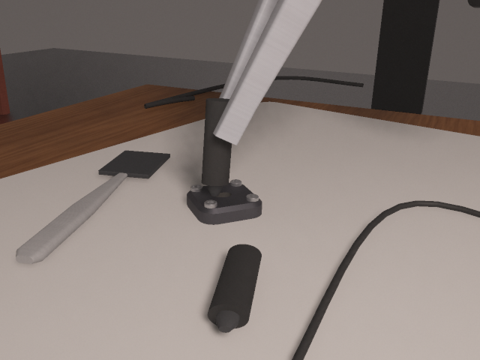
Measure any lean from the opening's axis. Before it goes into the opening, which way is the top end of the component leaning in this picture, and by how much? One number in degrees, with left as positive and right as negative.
-3.5°
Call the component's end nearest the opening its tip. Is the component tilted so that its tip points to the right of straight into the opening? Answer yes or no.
no
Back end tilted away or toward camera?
away
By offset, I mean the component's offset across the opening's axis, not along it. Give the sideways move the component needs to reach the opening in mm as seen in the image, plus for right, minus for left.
+4 mm
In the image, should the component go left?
No
